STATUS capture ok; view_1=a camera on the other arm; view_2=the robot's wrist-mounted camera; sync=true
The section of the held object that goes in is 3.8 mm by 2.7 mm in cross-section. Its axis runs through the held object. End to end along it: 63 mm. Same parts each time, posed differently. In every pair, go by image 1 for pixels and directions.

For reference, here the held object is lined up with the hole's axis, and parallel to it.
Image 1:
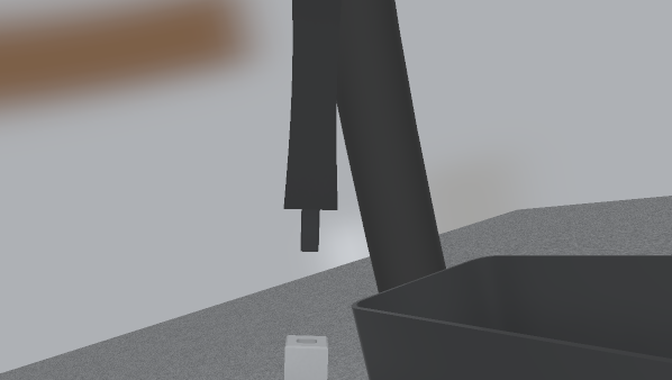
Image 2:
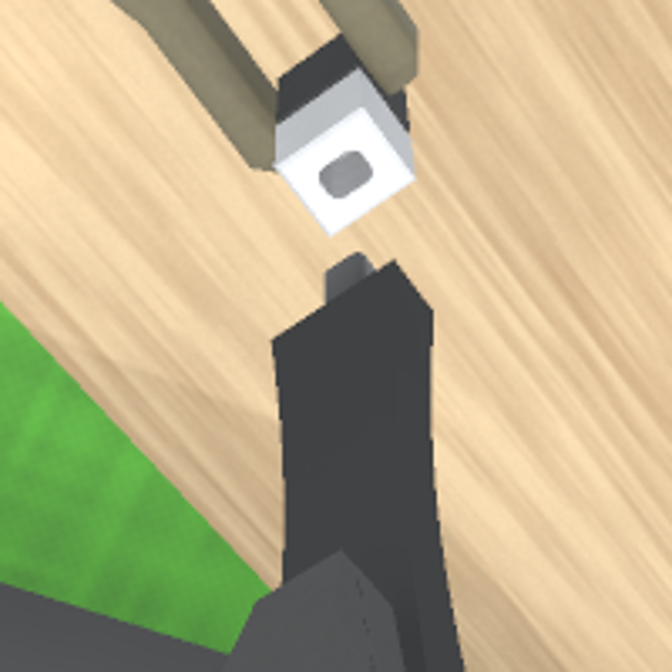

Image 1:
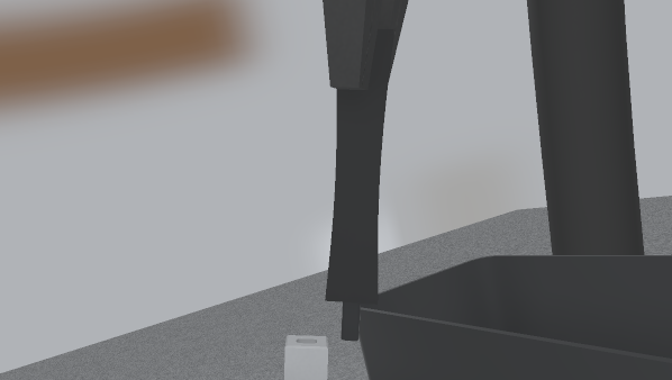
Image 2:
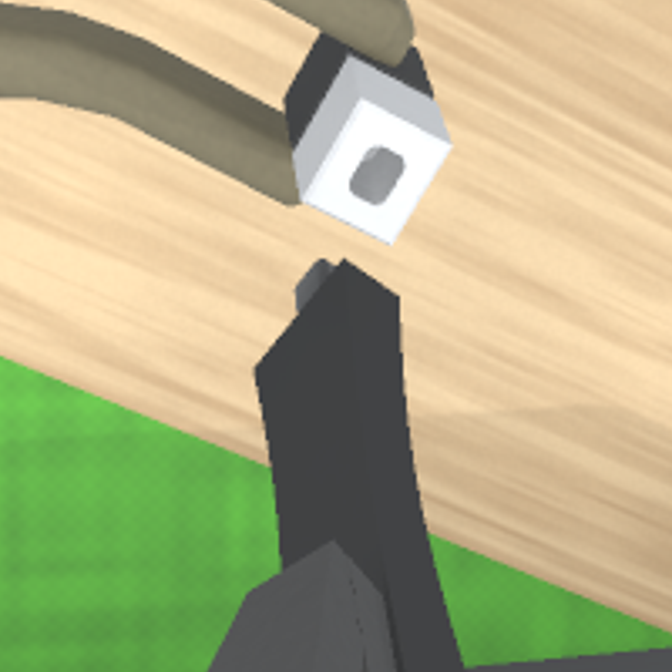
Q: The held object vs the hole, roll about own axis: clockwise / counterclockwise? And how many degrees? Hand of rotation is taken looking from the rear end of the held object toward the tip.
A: clockwise, 8°

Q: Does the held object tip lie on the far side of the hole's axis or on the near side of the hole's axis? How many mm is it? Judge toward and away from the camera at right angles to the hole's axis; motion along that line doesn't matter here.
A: far side, 0.6 mm

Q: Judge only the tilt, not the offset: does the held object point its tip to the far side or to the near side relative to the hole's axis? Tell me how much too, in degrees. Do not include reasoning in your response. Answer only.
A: far side, 2°
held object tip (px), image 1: [349, 338]
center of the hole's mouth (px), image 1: [306, 340]
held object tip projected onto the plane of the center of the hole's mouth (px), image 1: [349, 341]
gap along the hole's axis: 0.7 mm

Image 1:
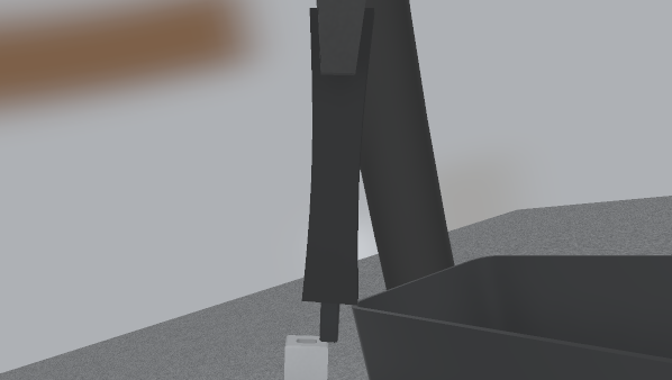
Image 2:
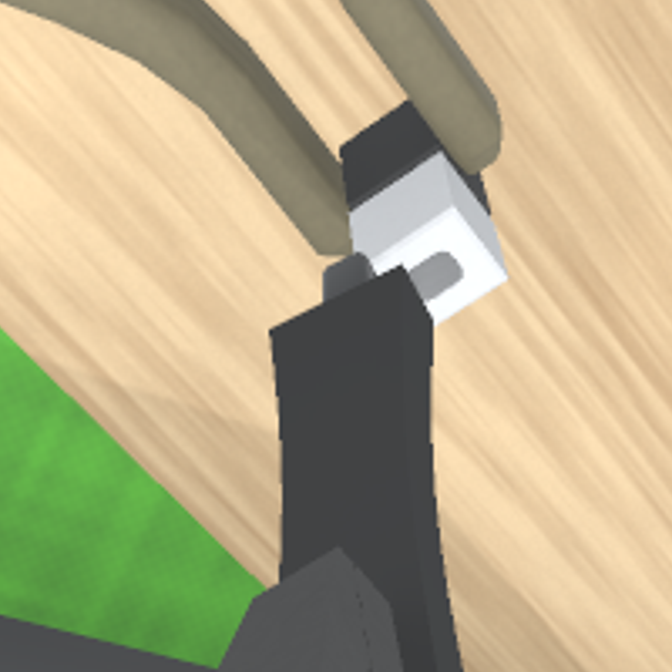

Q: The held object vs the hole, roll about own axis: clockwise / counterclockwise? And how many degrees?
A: clockwise, 8°

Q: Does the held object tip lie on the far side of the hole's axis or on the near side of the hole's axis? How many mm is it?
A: near side, 5.3 mm

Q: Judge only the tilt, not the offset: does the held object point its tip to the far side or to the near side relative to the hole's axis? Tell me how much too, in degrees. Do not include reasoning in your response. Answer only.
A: far side, 5°
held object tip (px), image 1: [328, 339]
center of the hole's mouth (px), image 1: [306, 340]
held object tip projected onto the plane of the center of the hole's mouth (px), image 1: [328, 349]
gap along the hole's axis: 2.1 mm

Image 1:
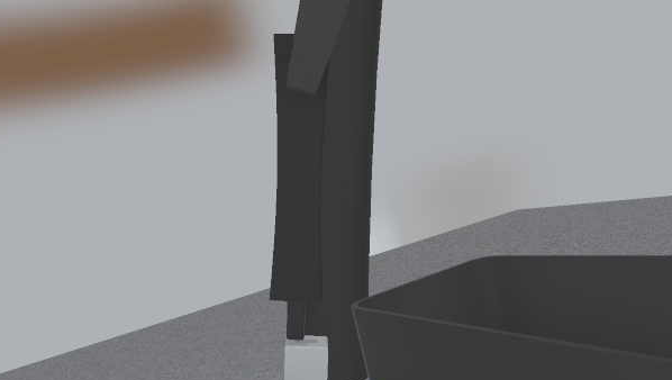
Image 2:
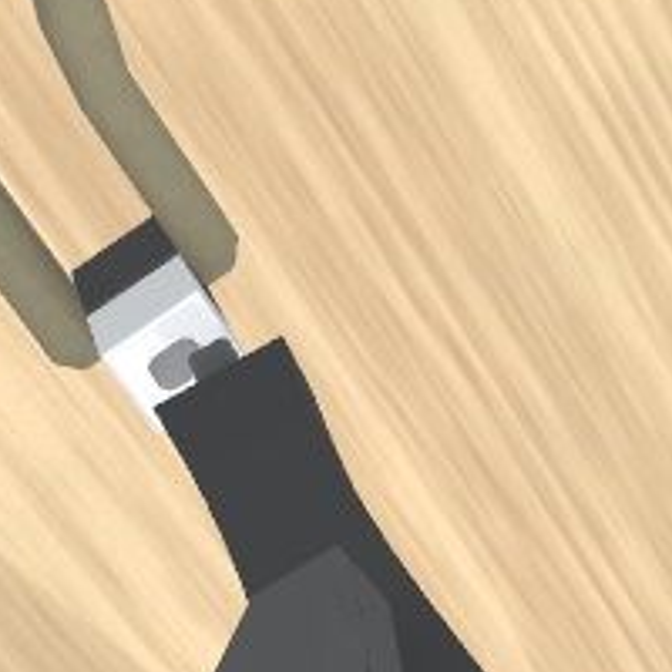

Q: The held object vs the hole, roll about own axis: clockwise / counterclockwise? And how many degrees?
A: clockwise, 5°

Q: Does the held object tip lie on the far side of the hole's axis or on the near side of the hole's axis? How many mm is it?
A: far side, 1.2 mm

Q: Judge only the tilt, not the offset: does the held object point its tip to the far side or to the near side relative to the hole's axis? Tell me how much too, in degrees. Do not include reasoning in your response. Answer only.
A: 0°
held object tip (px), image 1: [295, 338]
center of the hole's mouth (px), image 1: [306, 340]
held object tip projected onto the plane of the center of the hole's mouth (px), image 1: [295, 338]
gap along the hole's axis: 0.2 mm
